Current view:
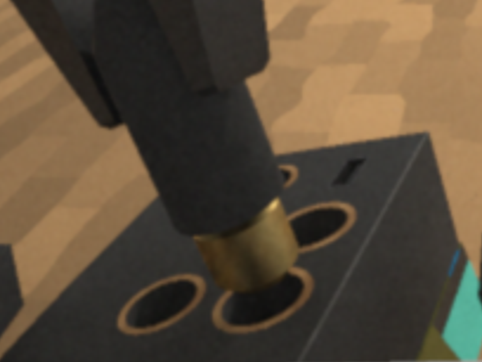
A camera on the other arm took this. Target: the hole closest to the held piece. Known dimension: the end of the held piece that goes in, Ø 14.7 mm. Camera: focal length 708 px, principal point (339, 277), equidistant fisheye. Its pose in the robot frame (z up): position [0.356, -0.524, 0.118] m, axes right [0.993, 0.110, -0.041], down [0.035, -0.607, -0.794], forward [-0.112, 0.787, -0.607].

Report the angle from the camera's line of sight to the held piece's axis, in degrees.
60

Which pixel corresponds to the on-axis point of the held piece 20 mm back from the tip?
(213, 168)

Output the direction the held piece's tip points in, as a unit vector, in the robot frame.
[0.27, -0.03, -0.96]

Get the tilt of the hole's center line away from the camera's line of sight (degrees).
61

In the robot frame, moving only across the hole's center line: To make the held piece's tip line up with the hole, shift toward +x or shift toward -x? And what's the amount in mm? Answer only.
1 mm -x

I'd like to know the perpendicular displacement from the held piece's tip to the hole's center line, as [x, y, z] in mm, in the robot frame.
[-1.1, -1.0, -0.2]

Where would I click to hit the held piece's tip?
(260, 273)

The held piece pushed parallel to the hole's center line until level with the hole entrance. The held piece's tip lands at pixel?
(269, 293)

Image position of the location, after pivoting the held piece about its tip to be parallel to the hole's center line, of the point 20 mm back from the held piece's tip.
(214, 166)

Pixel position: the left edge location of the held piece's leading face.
(232, 286)

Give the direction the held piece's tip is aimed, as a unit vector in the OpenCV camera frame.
[0.30, 0.79, 0.53]

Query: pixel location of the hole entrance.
(262, 298)
